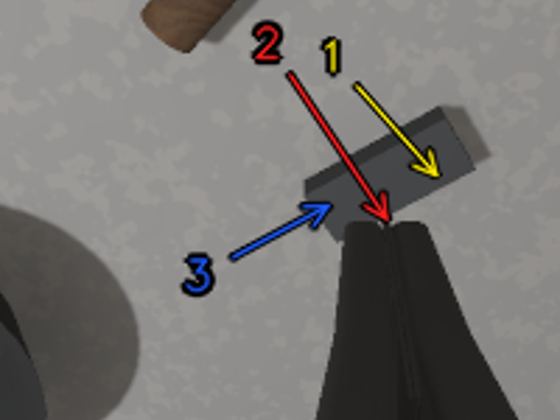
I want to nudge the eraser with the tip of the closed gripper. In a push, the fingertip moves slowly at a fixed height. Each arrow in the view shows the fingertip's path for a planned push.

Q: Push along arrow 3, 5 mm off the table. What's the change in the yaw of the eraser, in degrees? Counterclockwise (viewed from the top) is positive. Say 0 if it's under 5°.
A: 0
